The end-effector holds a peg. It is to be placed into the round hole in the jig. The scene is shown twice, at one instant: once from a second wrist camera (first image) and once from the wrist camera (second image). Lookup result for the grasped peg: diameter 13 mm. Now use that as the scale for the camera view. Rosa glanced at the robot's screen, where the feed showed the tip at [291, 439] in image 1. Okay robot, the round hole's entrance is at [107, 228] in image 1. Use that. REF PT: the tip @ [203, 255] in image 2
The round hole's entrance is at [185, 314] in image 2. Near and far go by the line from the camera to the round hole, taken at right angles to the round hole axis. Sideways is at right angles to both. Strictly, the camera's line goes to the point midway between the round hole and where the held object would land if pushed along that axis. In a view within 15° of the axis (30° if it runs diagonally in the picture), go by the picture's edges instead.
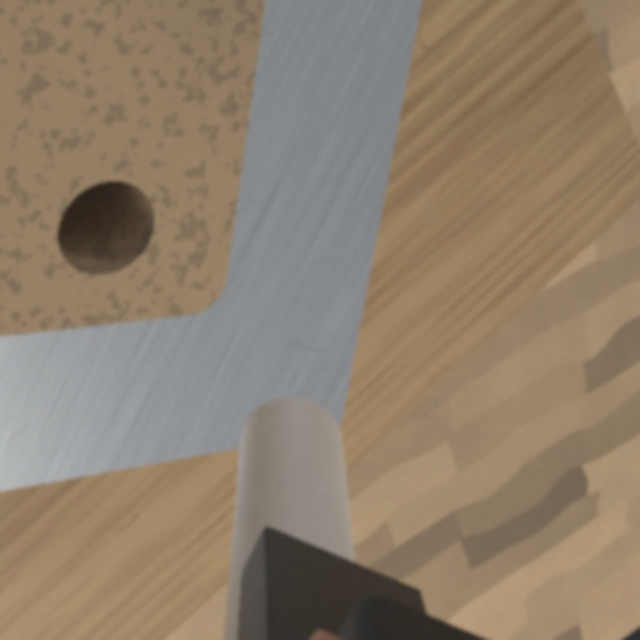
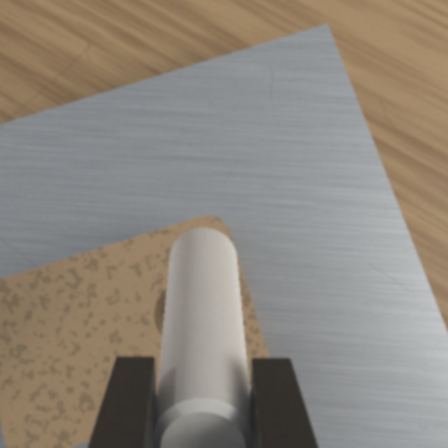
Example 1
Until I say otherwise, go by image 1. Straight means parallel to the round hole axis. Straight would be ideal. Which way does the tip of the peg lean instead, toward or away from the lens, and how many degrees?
Away from the lens, 26°

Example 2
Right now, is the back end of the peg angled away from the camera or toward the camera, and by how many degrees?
Toward the camera, 26 degrees

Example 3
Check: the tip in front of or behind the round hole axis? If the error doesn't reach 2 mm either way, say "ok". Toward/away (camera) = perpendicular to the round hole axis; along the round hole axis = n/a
behind

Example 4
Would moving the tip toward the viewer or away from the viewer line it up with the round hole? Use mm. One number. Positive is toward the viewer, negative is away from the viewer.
13
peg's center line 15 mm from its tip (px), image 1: [291, 498]
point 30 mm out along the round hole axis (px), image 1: [185, 318]
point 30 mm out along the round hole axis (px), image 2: [175, 314]
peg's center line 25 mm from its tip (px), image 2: [203, 325]
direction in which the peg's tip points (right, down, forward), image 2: [0.03, -0.25, 0.97]
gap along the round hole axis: 47 mm
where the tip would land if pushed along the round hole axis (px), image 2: [211, 268]
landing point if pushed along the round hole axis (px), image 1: [152, 280]
